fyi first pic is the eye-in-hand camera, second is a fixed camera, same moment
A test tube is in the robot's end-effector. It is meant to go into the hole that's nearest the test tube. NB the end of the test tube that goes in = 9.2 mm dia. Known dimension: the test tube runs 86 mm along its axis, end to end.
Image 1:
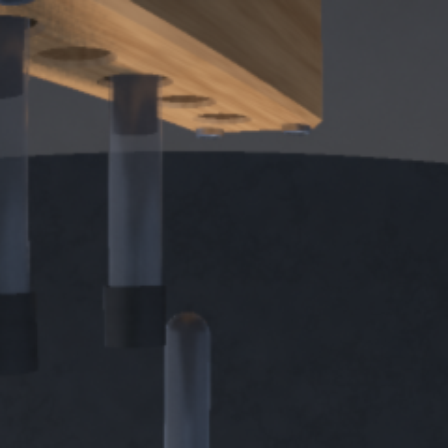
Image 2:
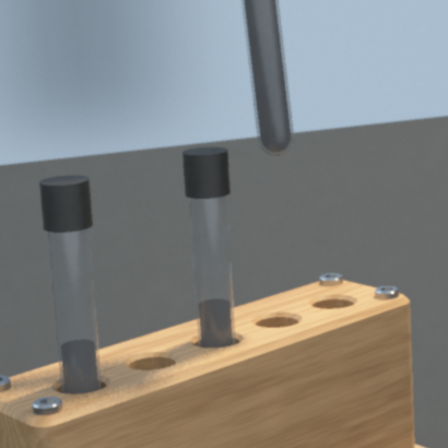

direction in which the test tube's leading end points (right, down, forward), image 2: [0.12, 0.97, 0.21]
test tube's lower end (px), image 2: (277, 155)
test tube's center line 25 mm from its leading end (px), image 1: (186, 433)
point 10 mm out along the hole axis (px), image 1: (183, 150)
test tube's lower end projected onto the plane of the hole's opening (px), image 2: (286, 317)
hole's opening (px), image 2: (276, 319)
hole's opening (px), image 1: (183, 102)
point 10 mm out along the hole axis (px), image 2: (275, 282)

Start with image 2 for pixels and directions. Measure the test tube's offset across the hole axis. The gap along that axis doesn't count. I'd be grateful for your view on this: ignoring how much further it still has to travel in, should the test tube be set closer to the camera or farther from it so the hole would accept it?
closer

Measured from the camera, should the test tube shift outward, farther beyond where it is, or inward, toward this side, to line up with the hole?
Inward
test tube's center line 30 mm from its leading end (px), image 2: (264, 38)

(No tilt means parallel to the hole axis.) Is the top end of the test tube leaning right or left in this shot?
Left.

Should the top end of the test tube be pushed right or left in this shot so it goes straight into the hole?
Right.
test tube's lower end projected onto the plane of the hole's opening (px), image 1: (187, 104)
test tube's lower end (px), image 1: (187, 312)
